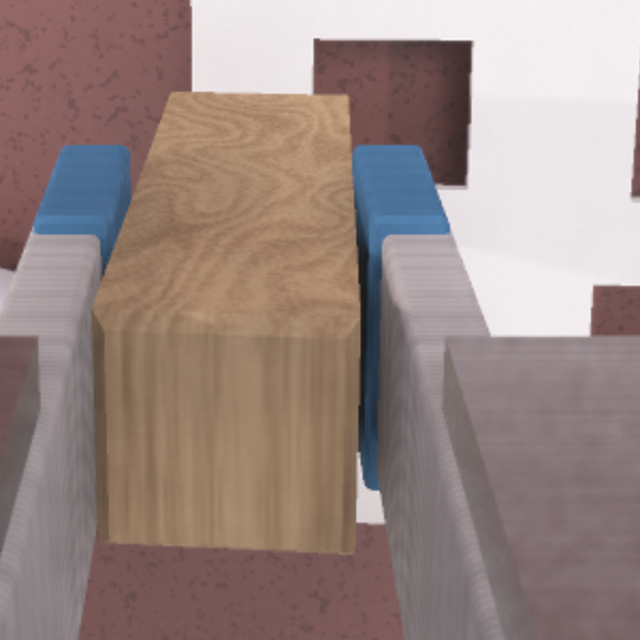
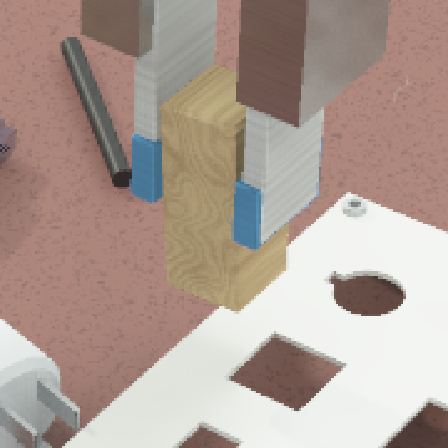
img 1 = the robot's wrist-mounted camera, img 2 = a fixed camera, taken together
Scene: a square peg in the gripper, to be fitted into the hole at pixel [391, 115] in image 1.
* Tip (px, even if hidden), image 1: [259, 172]
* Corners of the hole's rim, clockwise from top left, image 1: [313, 38], [474, 40], [468, 190], [311, 188]
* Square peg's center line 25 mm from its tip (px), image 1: [246, 271]
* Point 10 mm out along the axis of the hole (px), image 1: [398, 143]
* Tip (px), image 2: [227, 279]
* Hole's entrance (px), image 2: [286, 370]
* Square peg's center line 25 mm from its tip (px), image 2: [225, 194]
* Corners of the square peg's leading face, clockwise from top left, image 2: [173, 286], [218, 248], [281, 273], [237, 312]
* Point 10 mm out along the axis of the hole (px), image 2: [287, 339]
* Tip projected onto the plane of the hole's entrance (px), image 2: [226, 343]
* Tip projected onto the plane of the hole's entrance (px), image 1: [261, 113]
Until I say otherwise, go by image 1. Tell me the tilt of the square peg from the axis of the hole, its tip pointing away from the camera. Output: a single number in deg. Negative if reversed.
0
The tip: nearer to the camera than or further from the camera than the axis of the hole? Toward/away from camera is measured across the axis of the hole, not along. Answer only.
Nearer
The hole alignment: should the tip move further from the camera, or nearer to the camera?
Further
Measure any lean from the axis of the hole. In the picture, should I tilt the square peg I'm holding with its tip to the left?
Yes
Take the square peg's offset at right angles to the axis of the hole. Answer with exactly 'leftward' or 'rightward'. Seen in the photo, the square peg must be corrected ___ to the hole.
rightward
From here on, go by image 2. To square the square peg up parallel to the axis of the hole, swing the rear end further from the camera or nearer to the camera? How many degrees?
1° nearer
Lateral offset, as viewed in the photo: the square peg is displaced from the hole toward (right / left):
Left
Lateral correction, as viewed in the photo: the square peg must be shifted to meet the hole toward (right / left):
Right
